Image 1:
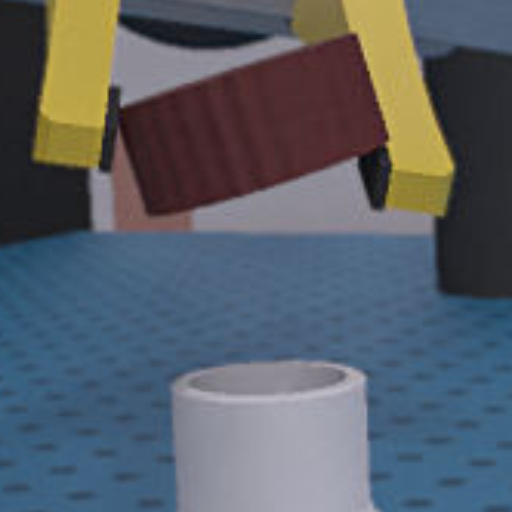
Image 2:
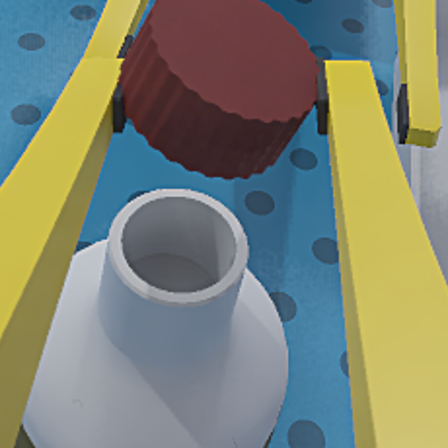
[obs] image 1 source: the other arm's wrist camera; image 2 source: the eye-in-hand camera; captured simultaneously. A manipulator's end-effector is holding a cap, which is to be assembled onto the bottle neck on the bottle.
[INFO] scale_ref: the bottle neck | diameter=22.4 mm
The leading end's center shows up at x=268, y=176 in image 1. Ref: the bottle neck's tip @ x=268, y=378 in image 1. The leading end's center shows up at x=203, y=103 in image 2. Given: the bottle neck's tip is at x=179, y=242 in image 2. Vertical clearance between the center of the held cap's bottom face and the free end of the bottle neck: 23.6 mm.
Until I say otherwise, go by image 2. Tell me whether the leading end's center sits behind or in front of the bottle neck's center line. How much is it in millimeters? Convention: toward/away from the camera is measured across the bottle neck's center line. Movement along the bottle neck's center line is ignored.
behind, 6 mm
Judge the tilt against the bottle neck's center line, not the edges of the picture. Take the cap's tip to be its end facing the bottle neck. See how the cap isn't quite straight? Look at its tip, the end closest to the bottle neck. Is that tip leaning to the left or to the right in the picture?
Left
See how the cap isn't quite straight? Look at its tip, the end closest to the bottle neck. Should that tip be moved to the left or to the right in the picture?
Right
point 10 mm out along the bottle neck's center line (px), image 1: x=263, y=292
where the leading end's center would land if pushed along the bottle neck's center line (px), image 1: x=278, y=388
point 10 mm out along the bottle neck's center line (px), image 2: x=189, y=197
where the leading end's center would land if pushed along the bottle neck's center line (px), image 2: x=179, y=211
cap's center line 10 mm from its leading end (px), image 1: x=240, y=89
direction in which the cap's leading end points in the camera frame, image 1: [0.30, 0.94, 0.16]
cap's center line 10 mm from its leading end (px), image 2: x=231, y=57
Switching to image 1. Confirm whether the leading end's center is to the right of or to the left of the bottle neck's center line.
right
